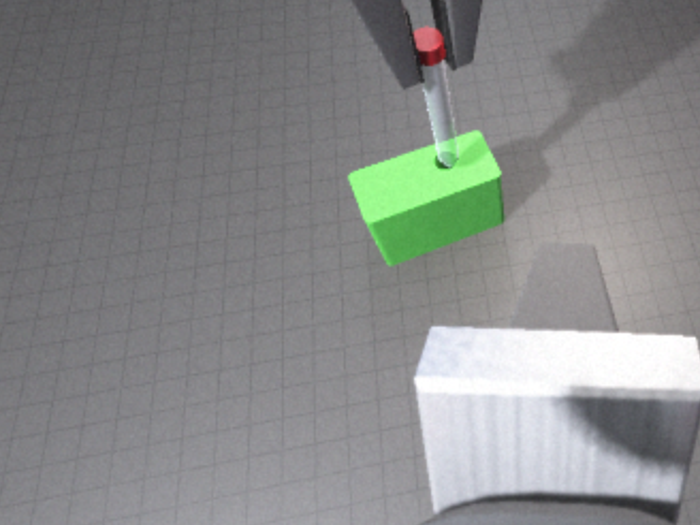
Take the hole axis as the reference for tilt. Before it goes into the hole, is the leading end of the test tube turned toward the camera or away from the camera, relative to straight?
away

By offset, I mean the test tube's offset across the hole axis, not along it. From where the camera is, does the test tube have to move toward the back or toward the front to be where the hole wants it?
back

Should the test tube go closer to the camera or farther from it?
Farther

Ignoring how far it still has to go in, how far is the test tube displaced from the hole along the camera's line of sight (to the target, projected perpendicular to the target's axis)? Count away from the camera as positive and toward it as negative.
-7 mm

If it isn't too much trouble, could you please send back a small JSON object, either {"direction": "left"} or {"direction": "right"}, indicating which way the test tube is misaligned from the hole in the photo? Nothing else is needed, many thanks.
{"direction": "right"}
